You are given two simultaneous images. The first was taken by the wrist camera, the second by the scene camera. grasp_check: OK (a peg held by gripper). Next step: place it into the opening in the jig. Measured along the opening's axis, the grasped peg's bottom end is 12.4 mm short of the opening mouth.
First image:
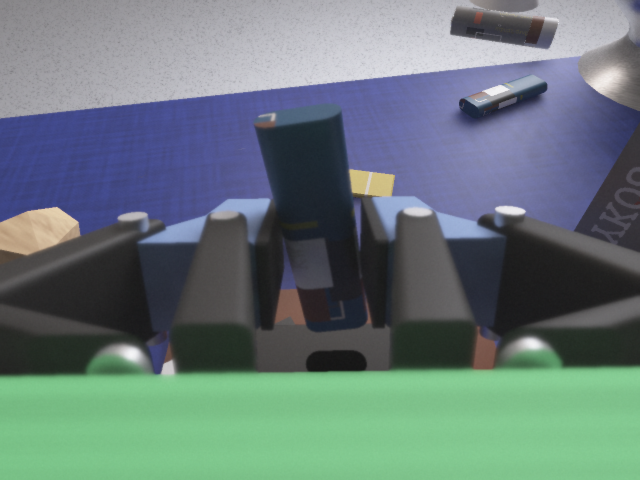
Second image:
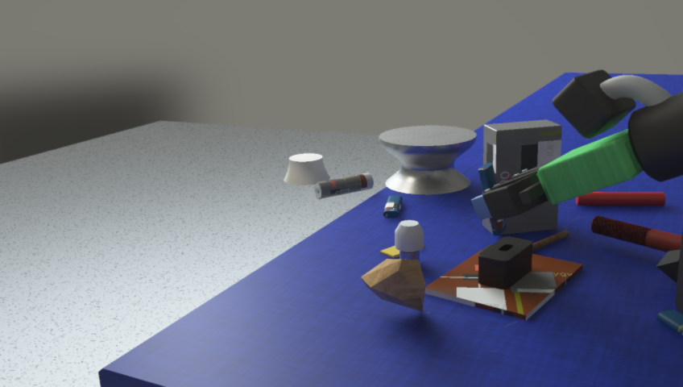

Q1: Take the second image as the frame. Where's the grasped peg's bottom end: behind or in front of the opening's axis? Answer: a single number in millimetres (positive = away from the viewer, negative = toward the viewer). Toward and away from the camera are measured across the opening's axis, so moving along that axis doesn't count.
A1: 2.4
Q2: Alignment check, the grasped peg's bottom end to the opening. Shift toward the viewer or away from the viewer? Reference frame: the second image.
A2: toward
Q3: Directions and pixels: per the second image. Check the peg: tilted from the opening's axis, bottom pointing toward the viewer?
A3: no
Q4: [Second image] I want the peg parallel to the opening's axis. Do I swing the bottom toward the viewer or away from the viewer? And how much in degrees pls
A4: toward, 3 degrees
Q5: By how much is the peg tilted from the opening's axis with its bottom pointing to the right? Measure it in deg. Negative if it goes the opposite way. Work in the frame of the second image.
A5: 13
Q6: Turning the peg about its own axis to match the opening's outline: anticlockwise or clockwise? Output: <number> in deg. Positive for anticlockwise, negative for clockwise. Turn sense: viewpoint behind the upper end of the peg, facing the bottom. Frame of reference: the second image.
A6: 0
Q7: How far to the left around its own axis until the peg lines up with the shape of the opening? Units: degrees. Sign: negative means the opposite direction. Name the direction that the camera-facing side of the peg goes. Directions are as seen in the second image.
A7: 0
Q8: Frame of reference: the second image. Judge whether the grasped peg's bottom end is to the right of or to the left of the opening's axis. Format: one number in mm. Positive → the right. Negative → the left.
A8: -4.8
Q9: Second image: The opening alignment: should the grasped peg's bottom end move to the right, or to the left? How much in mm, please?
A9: right, 4.8 mm
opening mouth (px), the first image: (336, 363)
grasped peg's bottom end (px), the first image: (336, 319)
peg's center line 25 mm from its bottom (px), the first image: (321, 238)
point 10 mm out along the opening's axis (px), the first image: (336, 344)
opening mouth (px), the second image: (506, 247)
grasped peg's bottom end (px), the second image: (499, 230)
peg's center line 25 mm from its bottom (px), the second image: (492, 200)
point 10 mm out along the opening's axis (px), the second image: (506, 235)
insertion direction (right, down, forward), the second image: [0.04, 0.96, 0.29]
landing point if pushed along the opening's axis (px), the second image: (499, 246)
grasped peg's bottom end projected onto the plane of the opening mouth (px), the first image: (336, 344)
